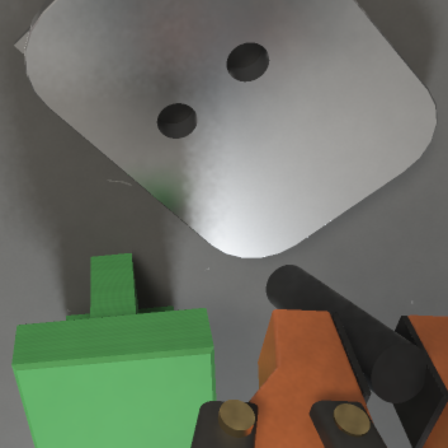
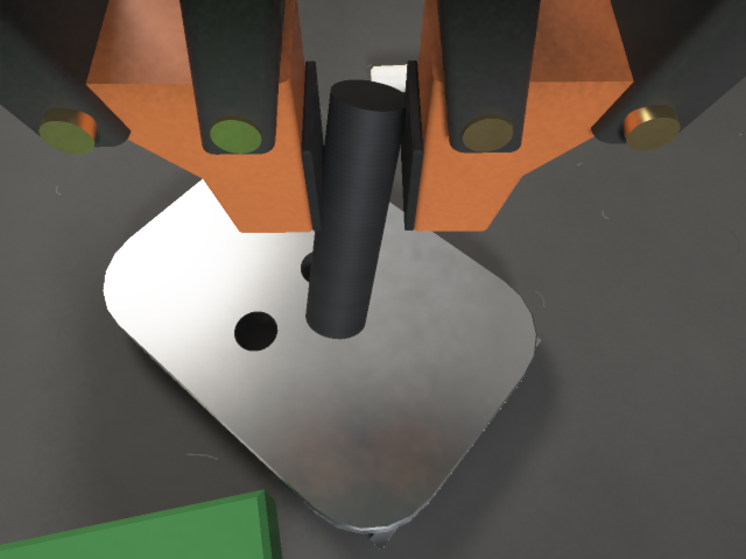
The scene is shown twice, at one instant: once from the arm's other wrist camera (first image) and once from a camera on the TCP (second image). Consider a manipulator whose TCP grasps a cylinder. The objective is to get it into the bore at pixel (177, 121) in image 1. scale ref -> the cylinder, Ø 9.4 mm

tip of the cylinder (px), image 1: [287, 287]
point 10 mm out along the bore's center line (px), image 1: [181, 142]
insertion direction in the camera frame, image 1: [-0.01, -0.52, 0.86]
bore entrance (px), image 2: [255, 331]
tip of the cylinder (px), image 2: [335, 317]
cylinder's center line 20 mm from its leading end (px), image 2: [352, 209]
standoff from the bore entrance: 40 mm
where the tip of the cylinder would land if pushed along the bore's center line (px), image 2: [344, 394]
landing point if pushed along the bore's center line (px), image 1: [247, 176]

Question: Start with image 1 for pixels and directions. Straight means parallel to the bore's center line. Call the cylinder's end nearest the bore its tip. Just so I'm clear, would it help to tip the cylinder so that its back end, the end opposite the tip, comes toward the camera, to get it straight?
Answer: No

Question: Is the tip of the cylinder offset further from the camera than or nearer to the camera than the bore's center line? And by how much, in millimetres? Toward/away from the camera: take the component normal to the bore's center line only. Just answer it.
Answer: 22 mm further

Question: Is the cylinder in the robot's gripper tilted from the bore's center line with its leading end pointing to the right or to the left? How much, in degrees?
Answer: 17 degrees left

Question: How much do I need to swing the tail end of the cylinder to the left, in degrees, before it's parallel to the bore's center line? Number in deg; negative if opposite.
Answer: 17

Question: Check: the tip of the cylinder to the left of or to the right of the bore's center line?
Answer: right

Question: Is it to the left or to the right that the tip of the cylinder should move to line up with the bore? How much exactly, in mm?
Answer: 13 mm left

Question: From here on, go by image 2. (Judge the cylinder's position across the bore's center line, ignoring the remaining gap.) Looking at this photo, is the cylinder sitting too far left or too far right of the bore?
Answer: It's sitting too far right.

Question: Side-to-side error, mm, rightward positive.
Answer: 15 mm

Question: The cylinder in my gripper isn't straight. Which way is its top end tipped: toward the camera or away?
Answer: Away from the camera.

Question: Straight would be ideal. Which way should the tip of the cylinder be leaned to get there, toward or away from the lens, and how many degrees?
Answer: Away from the lens, 20°
